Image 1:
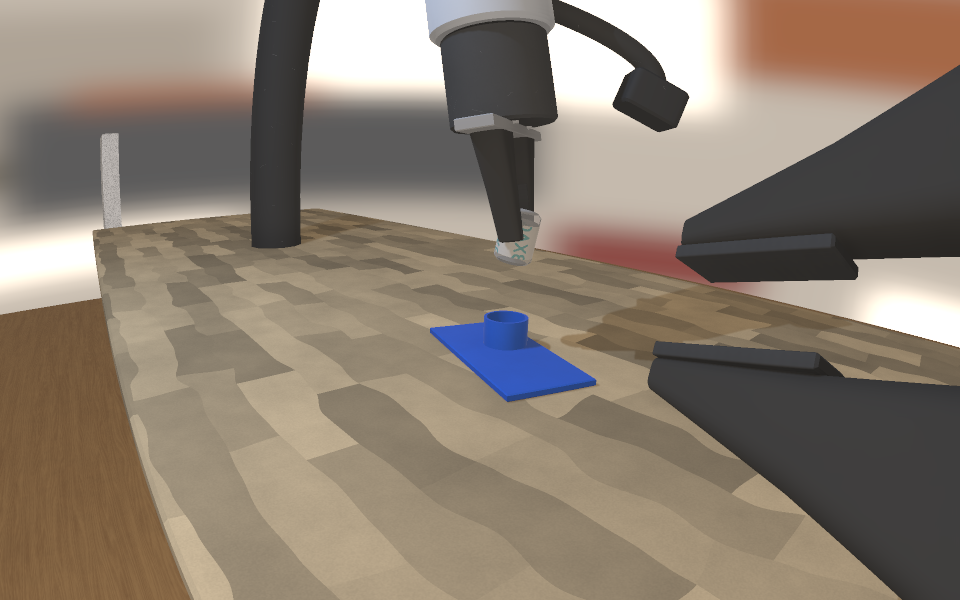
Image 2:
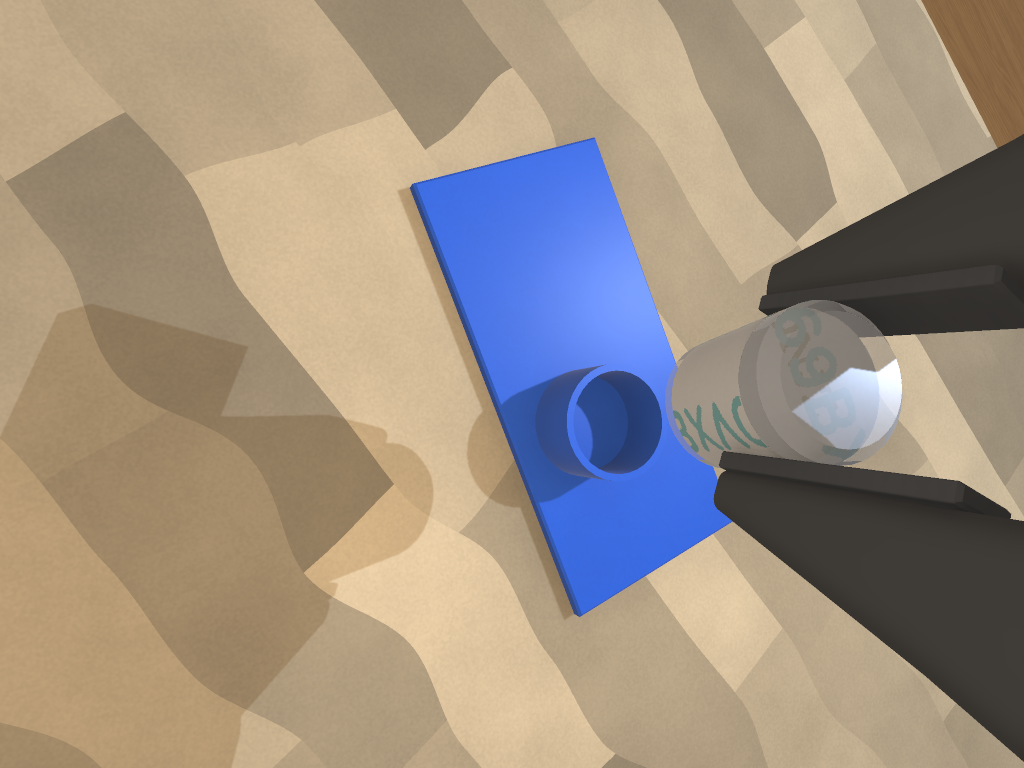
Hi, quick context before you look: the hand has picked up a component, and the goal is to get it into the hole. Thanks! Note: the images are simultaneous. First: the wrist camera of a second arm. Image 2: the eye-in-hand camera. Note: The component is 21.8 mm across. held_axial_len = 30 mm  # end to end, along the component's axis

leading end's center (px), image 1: [511, 260]
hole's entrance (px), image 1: [506, 316]
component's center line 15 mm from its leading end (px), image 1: [517, 235]
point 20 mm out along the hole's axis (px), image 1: [507, 283]
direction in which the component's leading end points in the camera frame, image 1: [-0.21, 0.93, 0.32]
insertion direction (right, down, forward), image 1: [-0.03, 0.97, 0.25]
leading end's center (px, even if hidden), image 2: [718, 405]
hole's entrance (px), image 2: [619, 422]
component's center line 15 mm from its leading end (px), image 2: [771, 393]
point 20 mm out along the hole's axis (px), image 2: [674, 421]
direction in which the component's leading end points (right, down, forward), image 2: [-0.22, 0.16, 0.96]
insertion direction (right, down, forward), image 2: [-0.39, 0.07, 0.92]
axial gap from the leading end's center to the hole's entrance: 34.2 mm
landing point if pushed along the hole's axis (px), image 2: [613, 410]
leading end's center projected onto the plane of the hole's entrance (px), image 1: [509, 318]
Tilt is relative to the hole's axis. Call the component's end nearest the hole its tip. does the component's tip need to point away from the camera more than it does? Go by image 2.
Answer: no
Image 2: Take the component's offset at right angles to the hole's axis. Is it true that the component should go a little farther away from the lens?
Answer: Yes
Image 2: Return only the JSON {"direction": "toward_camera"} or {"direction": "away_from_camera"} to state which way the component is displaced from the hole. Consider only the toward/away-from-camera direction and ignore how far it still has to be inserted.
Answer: {"direction": "toward_camera"}
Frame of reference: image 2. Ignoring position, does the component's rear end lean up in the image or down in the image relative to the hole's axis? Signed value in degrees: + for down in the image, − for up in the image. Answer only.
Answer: -5
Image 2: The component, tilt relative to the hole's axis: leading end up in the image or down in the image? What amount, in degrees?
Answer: 5° down
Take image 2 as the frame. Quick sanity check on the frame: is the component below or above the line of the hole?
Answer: Above
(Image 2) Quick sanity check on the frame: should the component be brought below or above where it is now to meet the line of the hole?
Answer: Below
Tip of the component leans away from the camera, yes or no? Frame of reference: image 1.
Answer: Yes
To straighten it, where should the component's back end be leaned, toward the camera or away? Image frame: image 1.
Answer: It should be leaned away from the camera.
